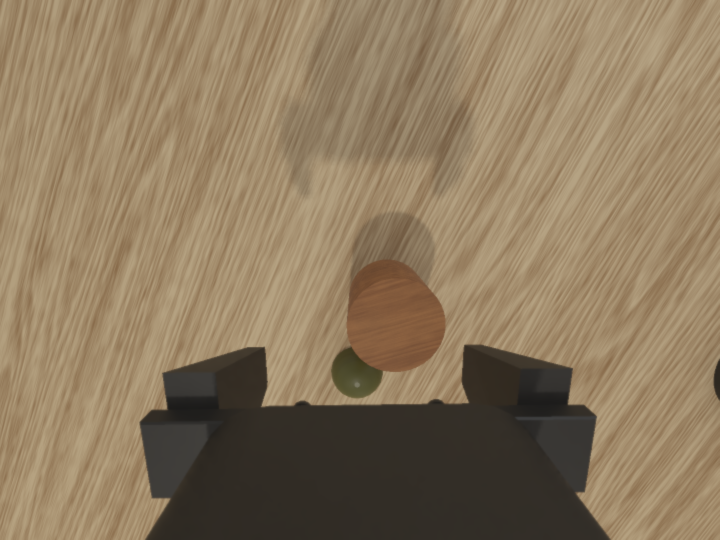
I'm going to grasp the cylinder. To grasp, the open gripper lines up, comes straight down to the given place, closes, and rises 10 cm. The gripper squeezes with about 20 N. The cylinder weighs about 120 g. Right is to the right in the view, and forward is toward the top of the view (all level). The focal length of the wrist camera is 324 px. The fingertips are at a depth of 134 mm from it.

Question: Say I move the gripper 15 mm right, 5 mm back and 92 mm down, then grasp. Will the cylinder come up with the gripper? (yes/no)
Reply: yes
